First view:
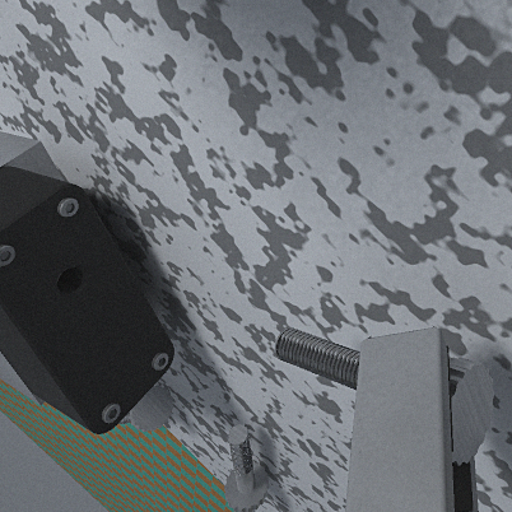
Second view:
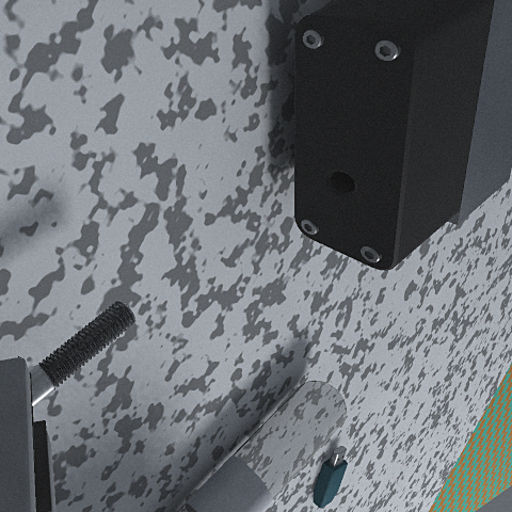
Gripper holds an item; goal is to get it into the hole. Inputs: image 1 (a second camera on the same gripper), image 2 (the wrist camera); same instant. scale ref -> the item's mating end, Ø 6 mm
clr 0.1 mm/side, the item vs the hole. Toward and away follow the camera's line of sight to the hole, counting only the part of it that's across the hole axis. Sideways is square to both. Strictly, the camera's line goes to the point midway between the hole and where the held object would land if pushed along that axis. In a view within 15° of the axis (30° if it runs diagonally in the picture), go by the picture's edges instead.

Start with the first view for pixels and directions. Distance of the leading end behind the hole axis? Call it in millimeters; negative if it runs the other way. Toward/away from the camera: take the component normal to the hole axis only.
+2.2
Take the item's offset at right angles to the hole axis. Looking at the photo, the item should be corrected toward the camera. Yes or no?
Yes
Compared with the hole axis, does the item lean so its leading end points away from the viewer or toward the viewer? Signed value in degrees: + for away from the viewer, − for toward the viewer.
+4
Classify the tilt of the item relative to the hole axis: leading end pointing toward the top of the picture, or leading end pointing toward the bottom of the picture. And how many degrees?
Down, 1 degree
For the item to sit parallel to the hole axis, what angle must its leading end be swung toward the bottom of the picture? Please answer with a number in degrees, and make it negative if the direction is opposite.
-1
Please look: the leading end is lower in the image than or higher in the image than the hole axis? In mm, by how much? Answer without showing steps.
Higher, 5.0 mm
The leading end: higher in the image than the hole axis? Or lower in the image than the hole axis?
Higher
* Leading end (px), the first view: (285, 343)
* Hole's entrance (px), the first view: (72, 281)
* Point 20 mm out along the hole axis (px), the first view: (120, 303)
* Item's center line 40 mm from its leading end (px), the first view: (460, 409)
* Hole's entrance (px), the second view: (340, 184)
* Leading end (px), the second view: (126, 311)
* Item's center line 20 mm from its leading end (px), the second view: (54, 370)
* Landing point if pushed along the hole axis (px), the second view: (319, 177)
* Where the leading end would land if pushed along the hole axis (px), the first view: (91, 264)
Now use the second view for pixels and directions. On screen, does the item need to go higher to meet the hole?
No
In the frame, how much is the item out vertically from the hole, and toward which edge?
4.2 mm, toward the top edge
